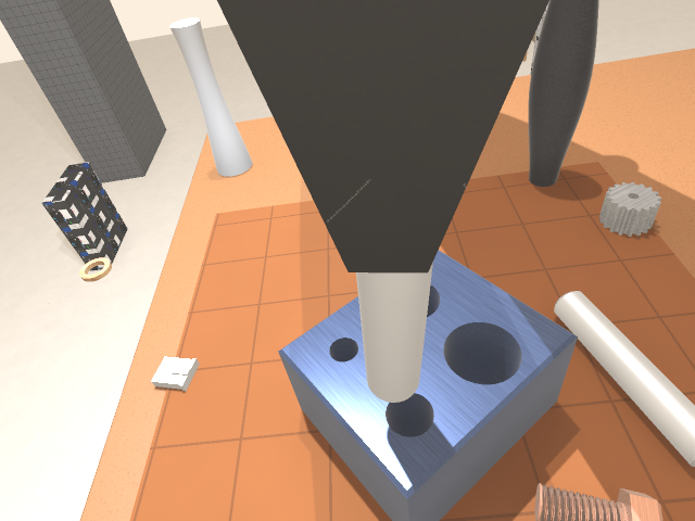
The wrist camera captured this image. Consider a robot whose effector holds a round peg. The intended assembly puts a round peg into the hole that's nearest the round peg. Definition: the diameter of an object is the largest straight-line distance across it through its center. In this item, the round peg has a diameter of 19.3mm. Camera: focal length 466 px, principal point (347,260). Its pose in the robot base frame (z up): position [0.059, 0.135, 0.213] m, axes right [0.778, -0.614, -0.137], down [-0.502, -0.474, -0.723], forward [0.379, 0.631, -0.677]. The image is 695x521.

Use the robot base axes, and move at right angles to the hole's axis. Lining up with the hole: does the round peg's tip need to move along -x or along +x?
+x
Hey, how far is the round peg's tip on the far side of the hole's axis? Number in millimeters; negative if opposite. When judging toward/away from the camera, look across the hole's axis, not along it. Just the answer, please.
0.5
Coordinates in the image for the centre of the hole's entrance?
(409,413)
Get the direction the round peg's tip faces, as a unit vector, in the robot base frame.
[0.05, 0.16, -0.99]
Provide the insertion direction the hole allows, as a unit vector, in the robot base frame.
[0.00, 0.00, -1.00]
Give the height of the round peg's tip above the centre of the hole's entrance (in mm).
25.5
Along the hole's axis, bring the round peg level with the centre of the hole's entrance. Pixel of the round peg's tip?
(397,413)
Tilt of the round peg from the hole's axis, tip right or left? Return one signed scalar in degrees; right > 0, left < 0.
-3
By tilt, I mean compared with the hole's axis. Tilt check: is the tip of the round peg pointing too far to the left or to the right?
left
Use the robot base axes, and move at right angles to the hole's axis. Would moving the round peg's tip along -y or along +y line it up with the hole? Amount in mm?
3.4 mm -y
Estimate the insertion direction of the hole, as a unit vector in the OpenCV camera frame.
[0.14, 0.72, 0.68]
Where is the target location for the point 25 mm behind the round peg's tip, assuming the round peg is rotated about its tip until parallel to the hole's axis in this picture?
(387,337)
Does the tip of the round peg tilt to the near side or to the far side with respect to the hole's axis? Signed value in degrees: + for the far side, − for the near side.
9
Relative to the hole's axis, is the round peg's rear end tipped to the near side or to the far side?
near side
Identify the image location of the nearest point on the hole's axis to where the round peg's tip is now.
(406,379)
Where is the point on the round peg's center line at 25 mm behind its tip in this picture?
(393,347)
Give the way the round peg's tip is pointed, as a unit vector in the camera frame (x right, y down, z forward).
[0.07, 0.61, 0.79]
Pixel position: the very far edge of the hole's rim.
(407,392)
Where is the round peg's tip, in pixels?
(392,379)
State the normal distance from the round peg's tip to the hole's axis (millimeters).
5.0
